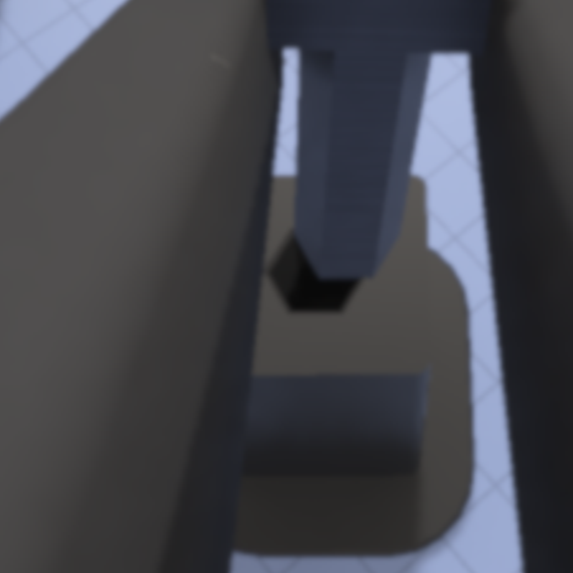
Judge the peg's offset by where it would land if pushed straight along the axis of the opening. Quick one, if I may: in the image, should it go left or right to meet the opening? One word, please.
left
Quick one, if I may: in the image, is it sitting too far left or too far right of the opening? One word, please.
right
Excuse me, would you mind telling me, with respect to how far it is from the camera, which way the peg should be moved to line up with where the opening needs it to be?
Farther from the camera
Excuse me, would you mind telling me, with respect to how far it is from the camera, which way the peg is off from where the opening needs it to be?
Too near the camera
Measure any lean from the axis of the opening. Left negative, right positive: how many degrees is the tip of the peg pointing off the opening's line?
-3°
